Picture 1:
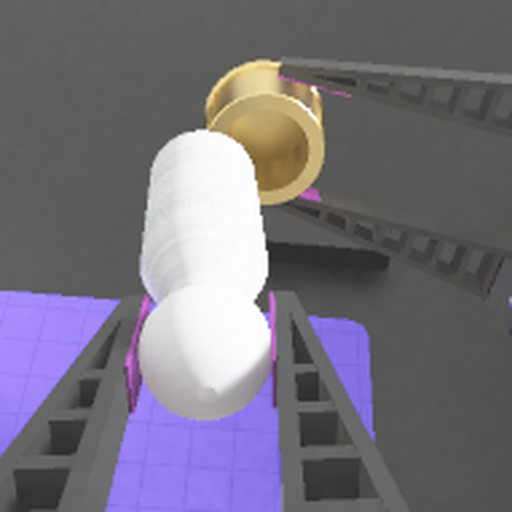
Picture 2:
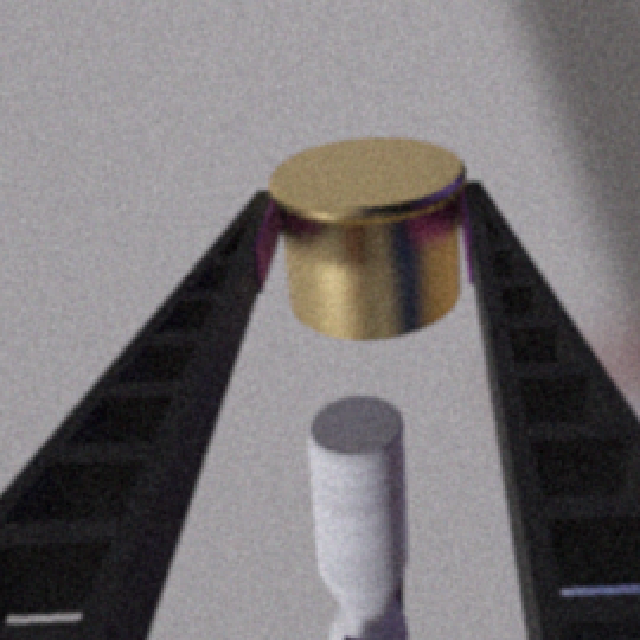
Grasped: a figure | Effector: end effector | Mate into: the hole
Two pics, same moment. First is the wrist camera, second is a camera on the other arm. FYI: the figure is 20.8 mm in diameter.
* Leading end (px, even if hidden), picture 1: (203, 178)
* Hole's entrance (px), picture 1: (265, 151)
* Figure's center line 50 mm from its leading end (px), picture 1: (205, 317)
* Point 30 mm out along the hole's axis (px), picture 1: (267, 202)
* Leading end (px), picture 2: (355, 423)
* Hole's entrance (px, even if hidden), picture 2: (376, 291)
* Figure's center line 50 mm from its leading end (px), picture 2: (367, 607)
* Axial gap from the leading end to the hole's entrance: 42 mm
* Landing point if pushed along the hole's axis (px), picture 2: (342, 252)
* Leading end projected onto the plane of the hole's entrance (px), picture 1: (212, 110)
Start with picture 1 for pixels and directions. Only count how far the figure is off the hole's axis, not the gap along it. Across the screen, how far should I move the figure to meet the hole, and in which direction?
14 mm to the right
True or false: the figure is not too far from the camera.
True
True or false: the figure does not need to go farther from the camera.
False
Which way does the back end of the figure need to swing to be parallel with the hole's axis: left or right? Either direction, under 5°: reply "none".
none
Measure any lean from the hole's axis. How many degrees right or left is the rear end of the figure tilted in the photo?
3° right.
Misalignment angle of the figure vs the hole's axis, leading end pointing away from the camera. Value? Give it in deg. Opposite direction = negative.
0
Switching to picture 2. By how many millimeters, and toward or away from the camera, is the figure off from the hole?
16 mm away from the camera.
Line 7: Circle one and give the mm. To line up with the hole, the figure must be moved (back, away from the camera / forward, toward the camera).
Forward, toward the camera, 16 mm
